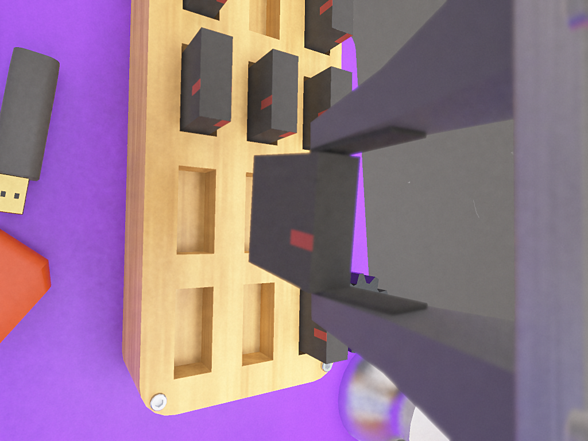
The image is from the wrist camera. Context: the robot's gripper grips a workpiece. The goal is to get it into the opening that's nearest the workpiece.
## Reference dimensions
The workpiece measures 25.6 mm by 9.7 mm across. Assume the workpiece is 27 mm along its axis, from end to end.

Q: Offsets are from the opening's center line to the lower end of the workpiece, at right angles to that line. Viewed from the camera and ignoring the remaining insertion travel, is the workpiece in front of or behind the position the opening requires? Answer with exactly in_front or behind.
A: behind

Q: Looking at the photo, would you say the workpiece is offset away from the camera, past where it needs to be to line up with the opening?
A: Yes

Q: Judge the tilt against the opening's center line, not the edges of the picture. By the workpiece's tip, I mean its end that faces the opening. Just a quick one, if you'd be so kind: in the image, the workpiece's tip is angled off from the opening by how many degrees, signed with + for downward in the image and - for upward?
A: -7°

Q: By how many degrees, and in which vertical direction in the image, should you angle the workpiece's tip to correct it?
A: 7° down

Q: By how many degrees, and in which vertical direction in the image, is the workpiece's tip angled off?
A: 7° up

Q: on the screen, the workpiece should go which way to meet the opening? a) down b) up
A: b

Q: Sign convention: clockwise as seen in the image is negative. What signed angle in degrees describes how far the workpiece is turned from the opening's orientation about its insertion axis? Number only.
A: 2
